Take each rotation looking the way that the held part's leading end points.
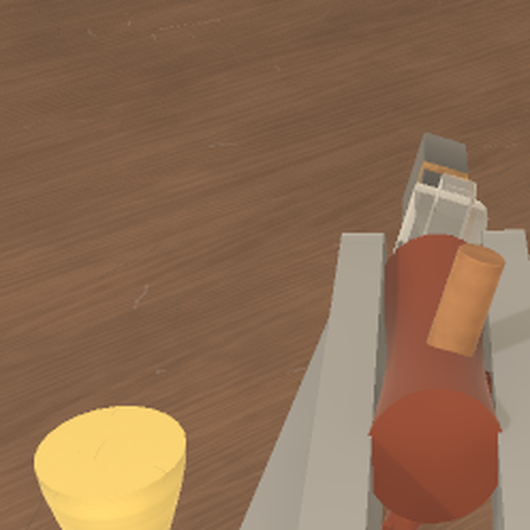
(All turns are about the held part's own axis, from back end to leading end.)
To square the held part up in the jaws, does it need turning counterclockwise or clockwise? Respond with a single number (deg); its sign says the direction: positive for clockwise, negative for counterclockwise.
-18.5
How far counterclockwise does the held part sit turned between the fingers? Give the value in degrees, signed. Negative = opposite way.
-18.5
